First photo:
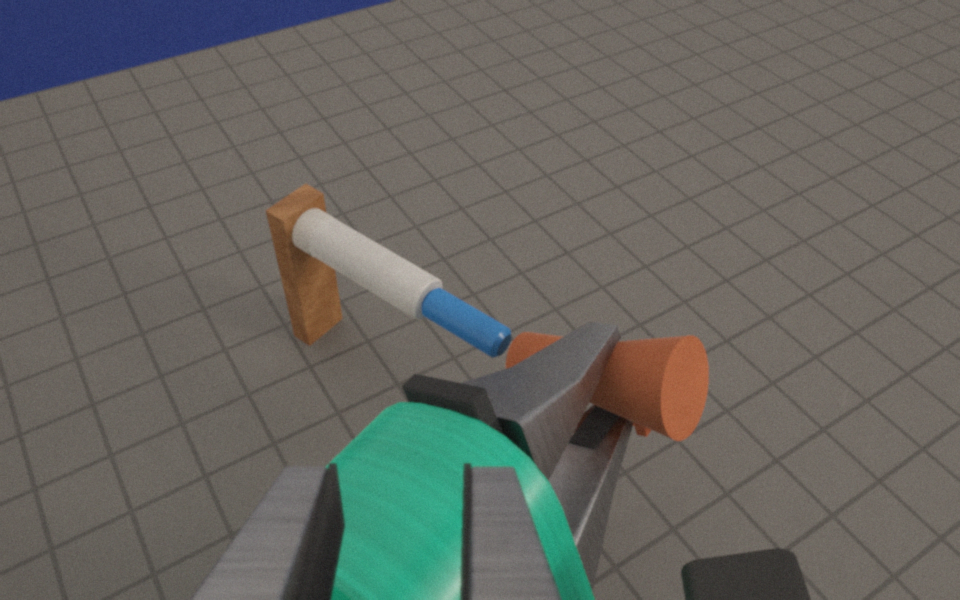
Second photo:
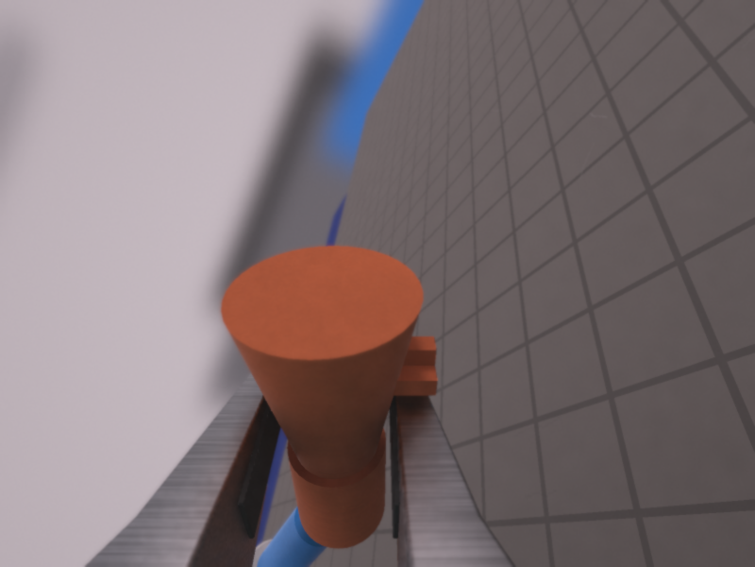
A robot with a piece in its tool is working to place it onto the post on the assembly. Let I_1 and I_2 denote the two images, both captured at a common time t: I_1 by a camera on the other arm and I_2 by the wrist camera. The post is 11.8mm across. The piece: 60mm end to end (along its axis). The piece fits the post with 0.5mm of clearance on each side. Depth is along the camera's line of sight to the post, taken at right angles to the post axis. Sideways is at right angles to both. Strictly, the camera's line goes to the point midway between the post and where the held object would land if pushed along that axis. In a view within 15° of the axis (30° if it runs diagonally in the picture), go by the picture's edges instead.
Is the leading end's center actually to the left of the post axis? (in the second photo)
no
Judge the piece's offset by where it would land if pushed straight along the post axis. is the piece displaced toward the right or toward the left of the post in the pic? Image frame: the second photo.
toward the right
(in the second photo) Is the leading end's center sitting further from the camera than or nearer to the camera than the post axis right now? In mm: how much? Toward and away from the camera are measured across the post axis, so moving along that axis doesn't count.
further, 1.4 mm
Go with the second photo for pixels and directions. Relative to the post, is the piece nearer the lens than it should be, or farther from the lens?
Farther
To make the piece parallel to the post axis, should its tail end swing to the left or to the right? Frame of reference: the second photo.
right
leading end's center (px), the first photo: (523, 360)
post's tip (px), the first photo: (504, 345)
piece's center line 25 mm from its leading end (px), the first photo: (585, 371)
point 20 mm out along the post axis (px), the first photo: (552, 374)
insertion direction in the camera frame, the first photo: [-0.80, -0.46, 0.39]
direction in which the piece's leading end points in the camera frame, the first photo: [-0.76, -0.08, 0.65]
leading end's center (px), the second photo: (342, 502)
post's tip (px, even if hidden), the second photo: (320, 516)
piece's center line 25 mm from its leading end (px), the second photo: (336, 433)
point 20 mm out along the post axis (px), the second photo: (354, 475)
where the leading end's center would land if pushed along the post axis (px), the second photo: (328, 518)
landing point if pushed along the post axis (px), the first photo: (504, 349)
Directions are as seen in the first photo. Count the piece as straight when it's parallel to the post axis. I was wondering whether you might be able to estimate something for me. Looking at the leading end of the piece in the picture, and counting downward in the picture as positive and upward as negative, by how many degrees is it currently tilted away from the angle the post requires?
+17.2°
